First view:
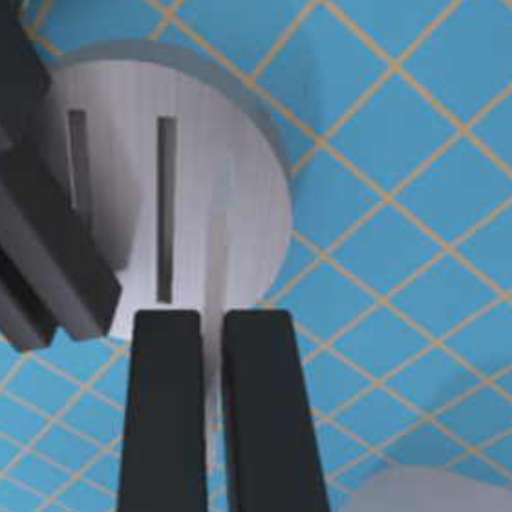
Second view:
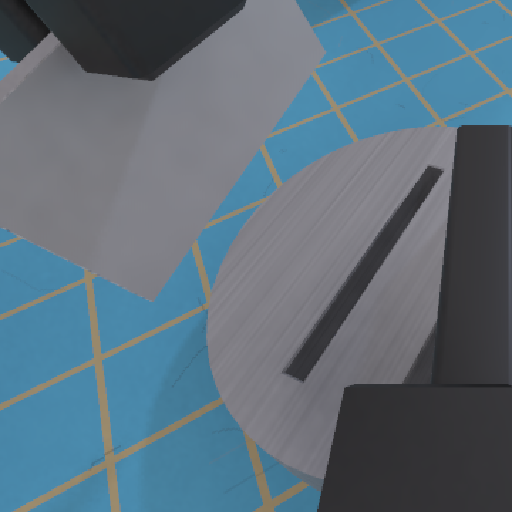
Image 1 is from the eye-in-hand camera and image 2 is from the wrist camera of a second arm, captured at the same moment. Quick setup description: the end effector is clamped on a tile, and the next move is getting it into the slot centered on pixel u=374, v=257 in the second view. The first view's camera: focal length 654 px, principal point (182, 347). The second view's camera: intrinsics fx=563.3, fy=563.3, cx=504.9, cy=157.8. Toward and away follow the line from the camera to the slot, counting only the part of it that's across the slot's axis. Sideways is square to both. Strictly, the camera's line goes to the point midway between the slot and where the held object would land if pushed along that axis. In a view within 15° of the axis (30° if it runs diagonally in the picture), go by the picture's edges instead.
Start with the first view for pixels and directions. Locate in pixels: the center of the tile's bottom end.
(220, 274)
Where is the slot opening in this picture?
(164, 220)
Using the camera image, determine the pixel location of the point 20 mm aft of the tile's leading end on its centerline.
(216, 309)
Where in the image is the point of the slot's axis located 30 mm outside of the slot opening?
(147, 277)
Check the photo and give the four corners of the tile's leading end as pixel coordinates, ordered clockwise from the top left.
(219, 151), (234, 152), (221, 376), (208, 375)
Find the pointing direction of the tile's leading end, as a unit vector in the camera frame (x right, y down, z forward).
[0.10, -0.50, 0.86]
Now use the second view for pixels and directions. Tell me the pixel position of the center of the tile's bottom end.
(244, 160)
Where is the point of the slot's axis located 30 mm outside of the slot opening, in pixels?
(342, 176)
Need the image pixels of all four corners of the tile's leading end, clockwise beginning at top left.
(314, 50), (326, 53), (153, 302), (139, 296)
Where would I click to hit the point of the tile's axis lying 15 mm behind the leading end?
(200, 116)
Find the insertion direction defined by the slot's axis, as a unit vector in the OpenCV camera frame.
[0.05, 0.68, 0.73]
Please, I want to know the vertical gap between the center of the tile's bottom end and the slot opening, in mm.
33.2
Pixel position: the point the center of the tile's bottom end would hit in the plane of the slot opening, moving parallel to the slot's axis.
(295, 250)
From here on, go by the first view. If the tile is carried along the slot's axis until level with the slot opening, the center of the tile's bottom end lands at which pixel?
(230, 210)
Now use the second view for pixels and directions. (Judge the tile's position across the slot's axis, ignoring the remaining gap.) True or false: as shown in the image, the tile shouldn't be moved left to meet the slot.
True
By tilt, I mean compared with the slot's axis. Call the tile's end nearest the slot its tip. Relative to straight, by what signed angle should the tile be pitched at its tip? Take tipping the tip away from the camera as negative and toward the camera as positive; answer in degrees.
+5°
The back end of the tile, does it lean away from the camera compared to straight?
No
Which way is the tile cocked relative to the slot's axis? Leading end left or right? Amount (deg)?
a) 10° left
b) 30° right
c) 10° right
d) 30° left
c
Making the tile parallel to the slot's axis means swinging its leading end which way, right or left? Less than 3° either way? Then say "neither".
Left
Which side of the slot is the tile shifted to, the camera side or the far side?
The far side, 12.9 mm.
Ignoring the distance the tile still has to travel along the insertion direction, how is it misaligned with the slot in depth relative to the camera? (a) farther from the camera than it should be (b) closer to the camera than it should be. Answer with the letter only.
a
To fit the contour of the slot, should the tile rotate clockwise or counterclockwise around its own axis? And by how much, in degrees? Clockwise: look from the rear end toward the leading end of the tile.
2° clockwise
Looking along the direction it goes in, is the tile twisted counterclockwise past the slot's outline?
Yes.
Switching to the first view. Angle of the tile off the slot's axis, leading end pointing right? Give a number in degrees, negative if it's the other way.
0
